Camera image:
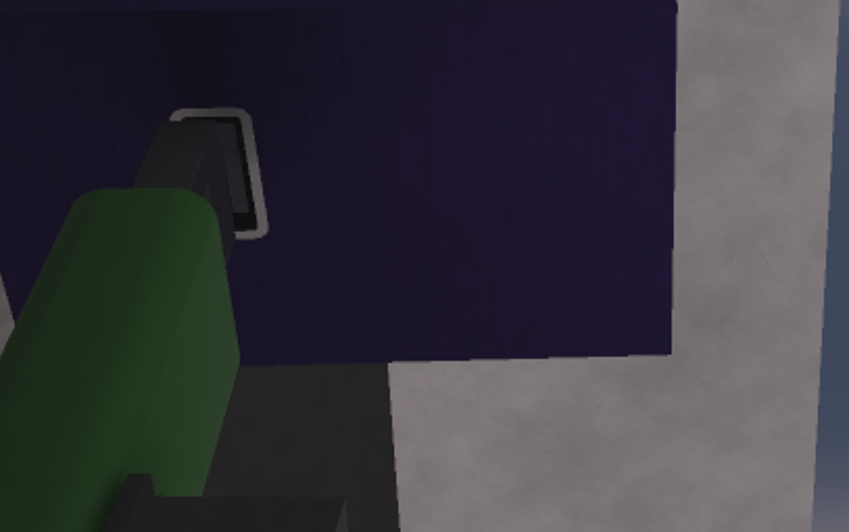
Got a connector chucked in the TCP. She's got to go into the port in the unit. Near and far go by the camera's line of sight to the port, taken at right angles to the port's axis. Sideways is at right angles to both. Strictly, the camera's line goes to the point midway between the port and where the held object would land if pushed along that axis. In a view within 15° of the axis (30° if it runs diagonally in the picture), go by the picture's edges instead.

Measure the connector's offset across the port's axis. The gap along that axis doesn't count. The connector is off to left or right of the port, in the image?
Left

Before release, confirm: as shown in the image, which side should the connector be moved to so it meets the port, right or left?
Right

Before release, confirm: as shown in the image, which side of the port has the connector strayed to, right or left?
Left

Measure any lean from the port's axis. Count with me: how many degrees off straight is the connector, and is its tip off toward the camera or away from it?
2 degrees, away from the camera.

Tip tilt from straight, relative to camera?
2° away from the camera.

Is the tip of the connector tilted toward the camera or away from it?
away

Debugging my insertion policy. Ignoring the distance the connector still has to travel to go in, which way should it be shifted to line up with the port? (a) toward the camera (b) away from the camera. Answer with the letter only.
b

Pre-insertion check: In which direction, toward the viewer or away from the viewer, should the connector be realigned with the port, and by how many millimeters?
Away from the viewer, 3.4 mm
